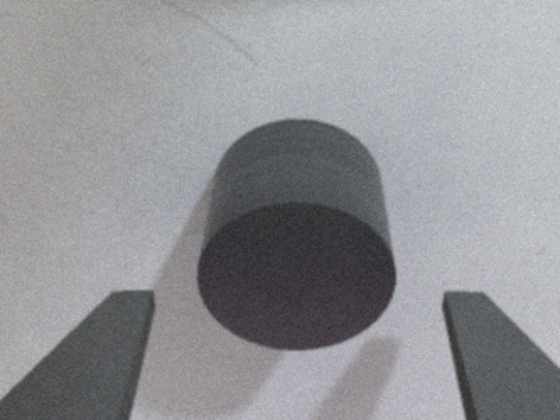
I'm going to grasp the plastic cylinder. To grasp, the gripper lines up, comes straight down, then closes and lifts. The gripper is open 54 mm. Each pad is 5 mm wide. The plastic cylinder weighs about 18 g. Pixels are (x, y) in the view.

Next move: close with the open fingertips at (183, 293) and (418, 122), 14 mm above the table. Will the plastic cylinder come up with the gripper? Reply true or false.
true
